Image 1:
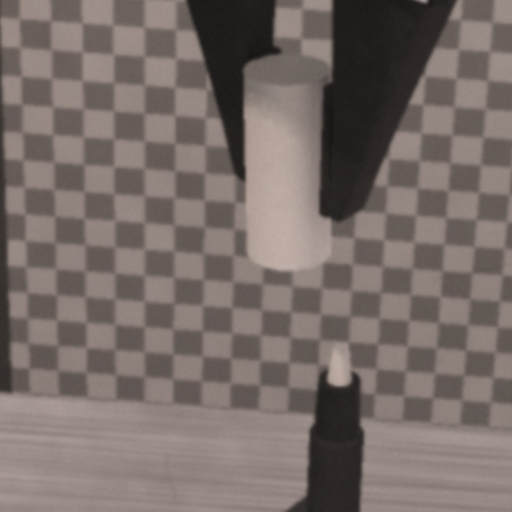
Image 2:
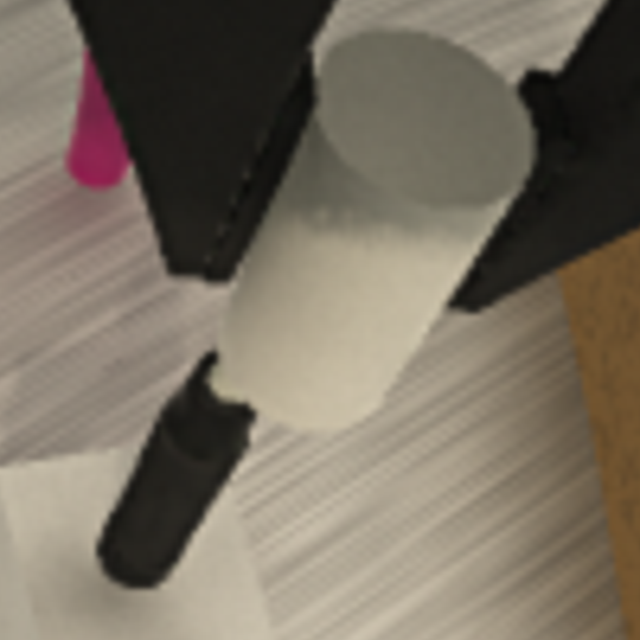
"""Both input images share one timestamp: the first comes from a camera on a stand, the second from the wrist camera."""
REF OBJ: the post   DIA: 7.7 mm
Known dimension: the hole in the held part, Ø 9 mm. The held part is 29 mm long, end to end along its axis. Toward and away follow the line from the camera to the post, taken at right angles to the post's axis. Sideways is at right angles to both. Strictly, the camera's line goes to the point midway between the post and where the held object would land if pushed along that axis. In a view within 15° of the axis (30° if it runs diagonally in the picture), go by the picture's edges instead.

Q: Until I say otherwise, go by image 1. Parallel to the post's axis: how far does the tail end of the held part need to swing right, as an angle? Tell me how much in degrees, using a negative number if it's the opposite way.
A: 2
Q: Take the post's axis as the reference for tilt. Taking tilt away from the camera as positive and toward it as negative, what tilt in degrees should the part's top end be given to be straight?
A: -2°
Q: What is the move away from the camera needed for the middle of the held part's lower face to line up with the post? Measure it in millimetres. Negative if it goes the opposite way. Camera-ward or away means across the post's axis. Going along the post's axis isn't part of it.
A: 7.2
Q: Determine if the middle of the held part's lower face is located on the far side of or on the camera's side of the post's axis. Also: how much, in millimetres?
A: 7.2 mm to the camera's side
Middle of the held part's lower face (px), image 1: (289, 252)
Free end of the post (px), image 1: (341, 345)
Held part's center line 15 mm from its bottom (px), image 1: (288, 161)
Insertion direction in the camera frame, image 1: [-0.06, 0.91, 0.42]
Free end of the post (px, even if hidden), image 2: (247, 350)
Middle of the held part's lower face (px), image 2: (304, 354)
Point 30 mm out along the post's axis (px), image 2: (355, 156)
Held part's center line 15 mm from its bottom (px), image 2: (359, 247)
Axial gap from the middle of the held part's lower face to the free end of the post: 20.2 mm
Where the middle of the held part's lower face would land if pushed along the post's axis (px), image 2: (234, 465)
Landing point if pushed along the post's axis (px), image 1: (285, 367)
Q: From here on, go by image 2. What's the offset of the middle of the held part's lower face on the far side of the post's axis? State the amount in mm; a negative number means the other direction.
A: -10.5
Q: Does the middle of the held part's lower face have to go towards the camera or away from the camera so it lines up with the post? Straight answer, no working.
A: Away
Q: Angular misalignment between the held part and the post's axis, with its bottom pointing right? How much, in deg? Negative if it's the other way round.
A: 3
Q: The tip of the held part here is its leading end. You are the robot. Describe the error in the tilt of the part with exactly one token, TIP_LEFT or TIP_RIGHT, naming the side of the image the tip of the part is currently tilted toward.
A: TIP_RIGHT
